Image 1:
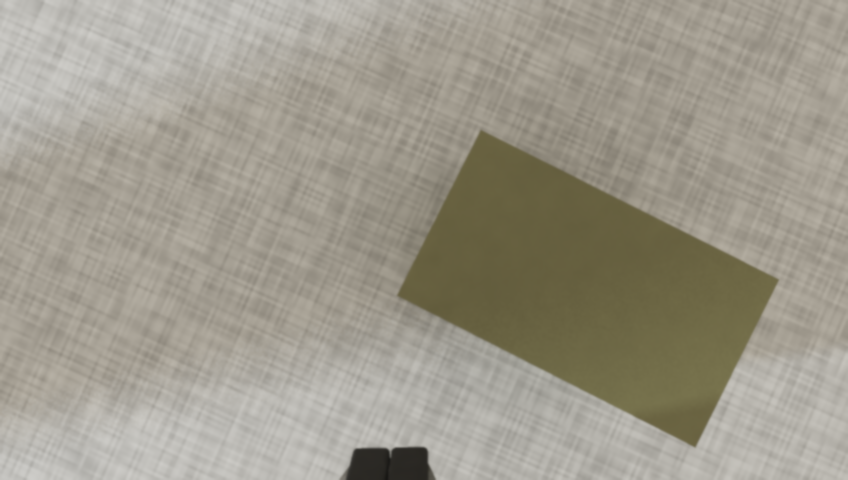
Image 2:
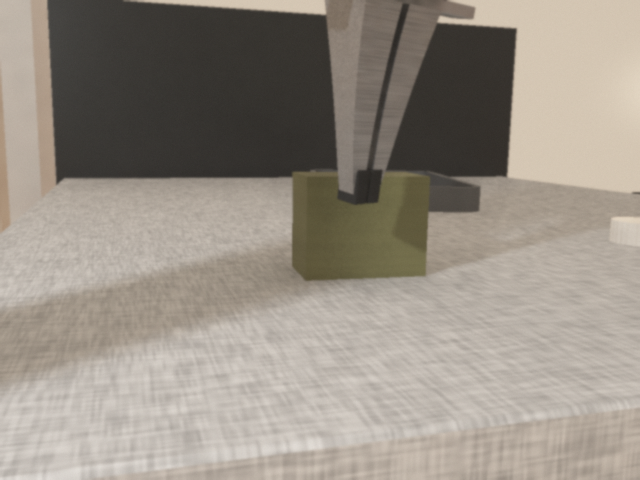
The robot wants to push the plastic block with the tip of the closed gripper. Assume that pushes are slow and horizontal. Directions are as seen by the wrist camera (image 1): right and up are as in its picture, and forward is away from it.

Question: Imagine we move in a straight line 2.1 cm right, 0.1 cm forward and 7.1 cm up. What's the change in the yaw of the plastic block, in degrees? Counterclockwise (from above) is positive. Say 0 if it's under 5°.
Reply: -50

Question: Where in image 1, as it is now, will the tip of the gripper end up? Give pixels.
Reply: (485, 155)

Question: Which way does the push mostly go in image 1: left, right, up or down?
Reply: up

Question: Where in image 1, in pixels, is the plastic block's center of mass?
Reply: (556, 280)

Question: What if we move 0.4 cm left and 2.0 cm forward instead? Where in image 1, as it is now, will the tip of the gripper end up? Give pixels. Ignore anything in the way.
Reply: (379, 440)

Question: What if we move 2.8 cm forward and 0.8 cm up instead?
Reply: (397, 402)

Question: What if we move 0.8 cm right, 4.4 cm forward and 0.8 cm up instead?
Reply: (425, 386)

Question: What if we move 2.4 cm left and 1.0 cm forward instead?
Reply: (295, 456)

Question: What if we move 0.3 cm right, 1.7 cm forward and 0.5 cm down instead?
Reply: (406, 464)
